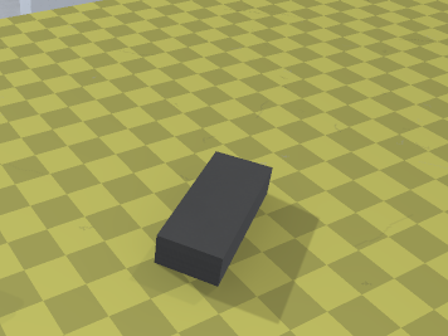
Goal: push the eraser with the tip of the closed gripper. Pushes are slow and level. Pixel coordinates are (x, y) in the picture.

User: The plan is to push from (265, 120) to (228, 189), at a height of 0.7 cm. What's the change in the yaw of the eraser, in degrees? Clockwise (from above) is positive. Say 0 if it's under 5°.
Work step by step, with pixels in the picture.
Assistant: In the picture, it goes mostly down.
The center of mass is at (216, 212).
The push's line passes through the center of mass.
Pushing down, through the center of mass, slides it with almost no turn.
Answer: 0
